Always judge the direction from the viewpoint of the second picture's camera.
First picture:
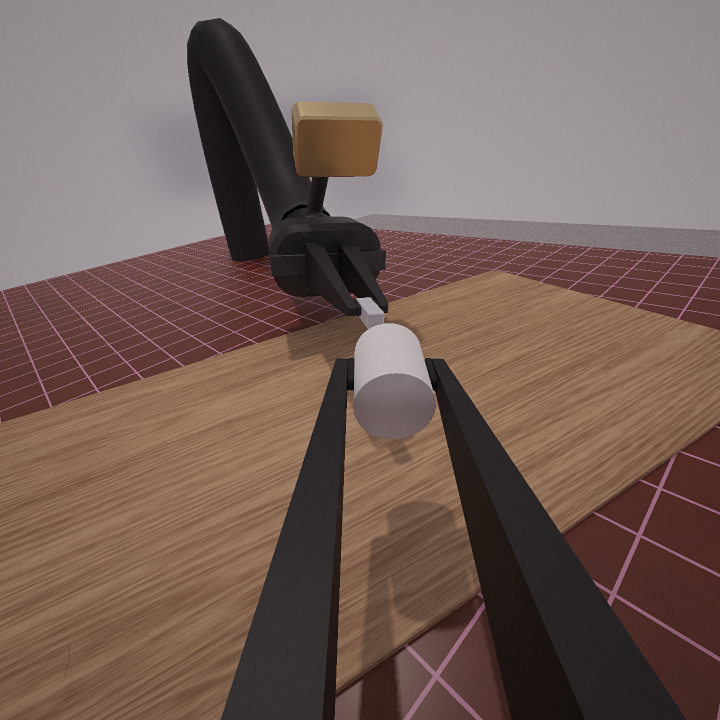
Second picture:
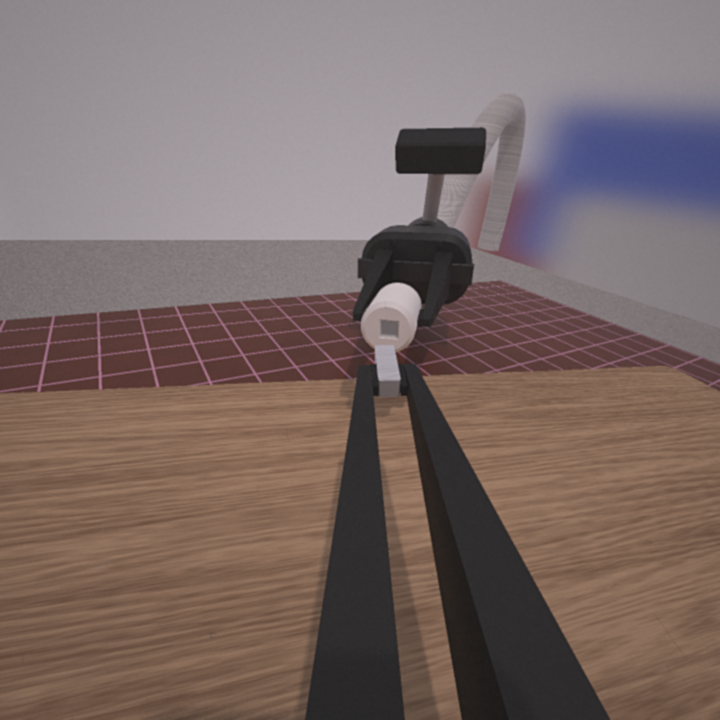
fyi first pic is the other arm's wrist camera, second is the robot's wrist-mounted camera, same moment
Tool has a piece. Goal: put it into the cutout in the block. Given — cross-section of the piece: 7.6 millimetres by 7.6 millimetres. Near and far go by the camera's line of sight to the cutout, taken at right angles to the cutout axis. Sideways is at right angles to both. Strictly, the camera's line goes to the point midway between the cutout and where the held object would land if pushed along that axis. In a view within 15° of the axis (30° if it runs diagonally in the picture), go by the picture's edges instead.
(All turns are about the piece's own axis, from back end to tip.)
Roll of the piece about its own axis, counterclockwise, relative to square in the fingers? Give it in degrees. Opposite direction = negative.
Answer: 0
